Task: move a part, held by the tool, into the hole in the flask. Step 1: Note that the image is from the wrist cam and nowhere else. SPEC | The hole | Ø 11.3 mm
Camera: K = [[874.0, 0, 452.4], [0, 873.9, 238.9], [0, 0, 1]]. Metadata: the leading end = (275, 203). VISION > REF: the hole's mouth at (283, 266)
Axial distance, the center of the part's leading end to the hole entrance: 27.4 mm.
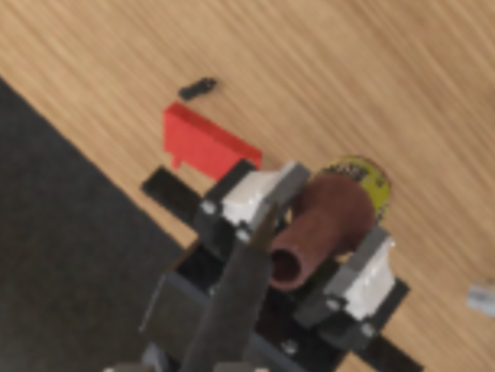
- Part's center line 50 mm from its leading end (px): (235, 305)
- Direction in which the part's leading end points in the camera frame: [-0.01, -0.46, 0.89]
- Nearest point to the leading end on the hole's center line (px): (248, 301)
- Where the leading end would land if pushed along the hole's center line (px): (309, 176)
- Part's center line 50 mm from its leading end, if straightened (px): (190, 272)

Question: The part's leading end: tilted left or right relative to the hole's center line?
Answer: Left

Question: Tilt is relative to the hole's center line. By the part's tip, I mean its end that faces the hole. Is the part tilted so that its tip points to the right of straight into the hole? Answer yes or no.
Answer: no

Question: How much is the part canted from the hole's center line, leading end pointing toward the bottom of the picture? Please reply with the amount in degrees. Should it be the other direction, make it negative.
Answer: -8

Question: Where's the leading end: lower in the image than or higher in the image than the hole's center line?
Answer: Higher

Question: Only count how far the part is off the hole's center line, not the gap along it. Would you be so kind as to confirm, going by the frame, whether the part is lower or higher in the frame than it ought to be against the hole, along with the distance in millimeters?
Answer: Higher, 28.4 mm
